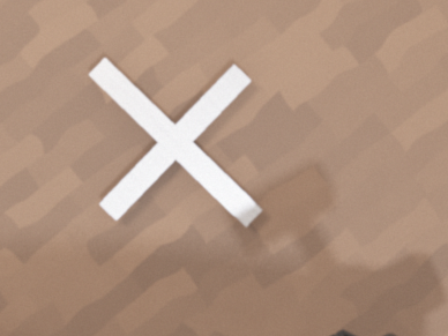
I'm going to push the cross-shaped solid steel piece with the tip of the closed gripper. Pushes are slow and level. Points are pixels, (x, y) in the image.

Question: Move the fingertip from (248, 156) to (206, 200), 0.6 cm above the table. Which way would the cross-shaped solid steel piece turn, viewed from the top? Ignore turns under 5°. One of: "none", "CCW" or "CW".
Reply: CW
